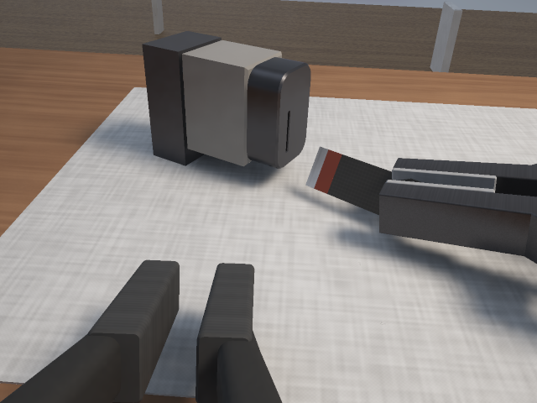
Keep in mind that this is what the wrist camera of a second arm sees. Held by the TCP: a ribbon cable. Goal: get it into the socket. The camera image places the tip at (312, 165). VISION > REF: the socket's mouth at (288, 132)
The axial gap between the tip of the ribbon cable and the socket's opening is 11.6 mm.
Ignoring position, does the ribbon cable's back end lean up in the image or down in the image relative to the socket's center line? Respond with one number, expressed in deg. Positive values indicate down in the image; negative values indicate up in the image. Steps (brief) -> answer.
Tip at (312, 165)
20 mm back along its center line: (358, 183)
If it were straight, that would be at (361, 180)
The difference has a component of 3.4 px down in the image
At about 2.74 px/mm, that's 3.4 / 2.74 = 1.2 mm
Its back end leans asin(1.2 / 20) = 3° that way, so its tip points up in the image
=> 3

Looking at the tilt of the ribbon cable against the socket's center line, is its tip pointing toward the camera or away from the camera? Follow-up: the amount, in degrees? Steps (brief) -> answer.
If it were straight, the ribbon cable would be seen about 69° from end-on
It's seen about 62° from end-on
Its back end leans 69 - 62 = 7° toward the camera, so its tip points away from the camera
=> Away, 7 degrees

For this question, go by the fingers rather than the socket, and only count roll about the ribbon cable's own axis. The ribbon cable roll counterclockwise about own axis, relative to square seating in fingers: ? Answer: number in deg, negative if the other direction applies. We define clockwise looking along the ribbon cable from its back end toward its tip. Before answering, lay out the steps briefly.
Across its tip, its midline runs from (305, 185) to (320, 146)
Square in the fingers, that would run from (311, 183) to (314, 147)
So it's rolled about 30° clockwise
=> -30

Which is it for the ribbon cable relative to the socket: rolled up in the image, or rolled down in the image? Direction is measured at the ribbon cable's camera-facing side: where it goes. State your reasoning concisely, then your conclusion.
Across its tip, its midline runs from (305, 185) to (320, 146)
Matched to the socket, that would run from (311, 183) to (314, 147)
So it's rolled about 30° up in the image
=> Up

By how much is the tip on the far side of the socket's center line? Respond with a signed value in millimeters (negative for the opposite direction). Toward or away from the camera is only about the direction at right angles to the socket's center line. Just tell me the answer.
5.4

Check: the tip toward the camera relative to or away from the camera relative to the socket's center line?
Away

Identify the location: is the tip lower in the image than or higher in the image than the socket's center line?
Lower

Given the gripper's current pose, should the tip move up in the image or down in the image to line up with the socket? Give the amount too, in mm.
Up, 9.8 mm
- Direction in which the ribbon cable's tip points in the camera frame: [-0.78, -0.35, 0.53]
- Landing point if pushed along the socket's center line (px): (286, 158)
